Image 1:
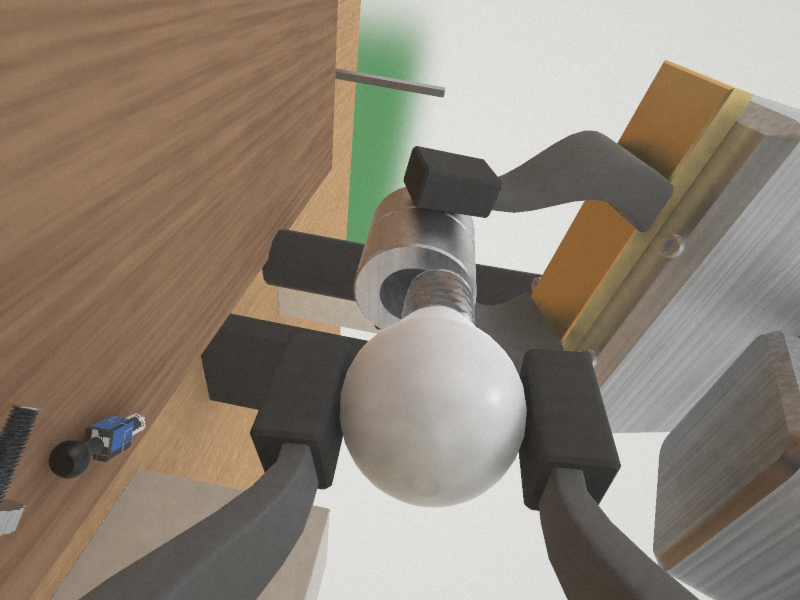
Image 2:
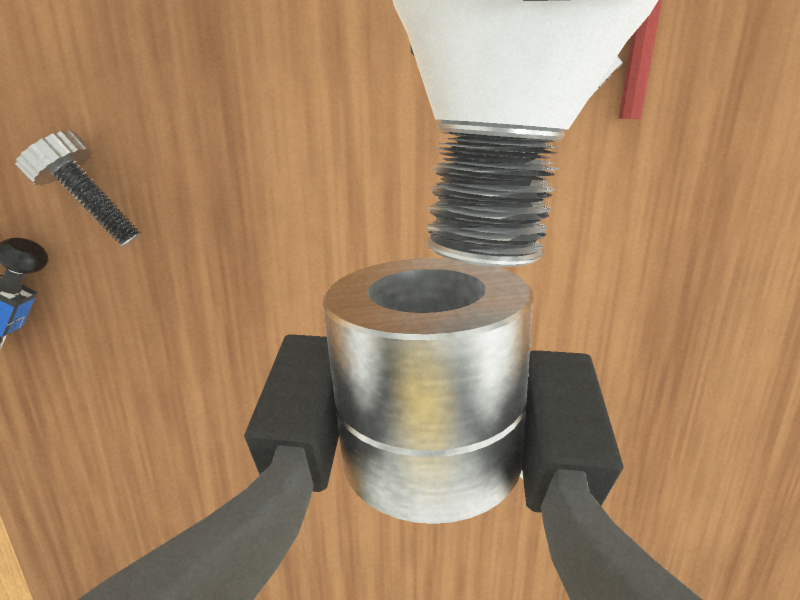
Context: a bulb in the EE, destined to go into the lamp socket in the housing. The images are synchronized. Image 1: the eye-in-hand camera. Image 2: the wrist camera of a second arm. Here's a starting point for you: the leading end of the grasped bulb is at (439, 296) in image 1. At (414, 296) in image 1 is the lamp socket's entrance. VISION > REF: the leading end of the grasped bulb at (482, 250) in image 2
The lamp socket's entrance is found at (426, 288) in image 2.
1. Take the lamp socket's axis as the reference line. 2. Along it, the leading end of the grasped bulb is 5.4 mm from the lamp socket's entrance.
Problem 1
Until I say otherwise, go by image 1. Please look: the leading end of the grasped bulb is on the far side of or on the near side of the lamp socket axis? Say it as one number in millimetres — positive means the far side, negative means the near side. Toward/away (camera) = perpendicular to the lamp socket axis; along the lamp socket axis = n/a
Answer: -5.1
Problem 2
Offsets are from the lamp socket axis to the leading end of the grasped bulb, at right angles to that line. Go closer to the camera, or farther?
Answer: Farther.
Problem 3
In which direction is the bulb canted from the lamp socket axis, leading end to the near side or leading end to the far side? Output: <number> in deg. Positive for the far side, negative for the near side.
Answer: 7.1
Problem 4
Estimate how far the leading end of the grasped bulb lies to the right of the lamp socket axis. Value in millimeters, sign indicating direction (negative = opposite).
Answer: 4.7
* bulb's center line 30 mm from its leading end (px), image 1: (430, 430)
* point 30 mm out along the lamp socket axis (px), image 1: (397, 431)
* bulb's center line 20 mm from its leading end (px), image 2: (514, 24)
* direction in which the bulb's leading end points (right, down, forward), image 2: [-0.07, 0.93, 0.36]
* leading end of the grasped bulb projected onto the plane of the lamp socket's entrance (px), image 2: (481, 299)
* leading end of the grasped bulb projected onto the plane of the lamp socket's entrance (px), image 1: (440, 277)
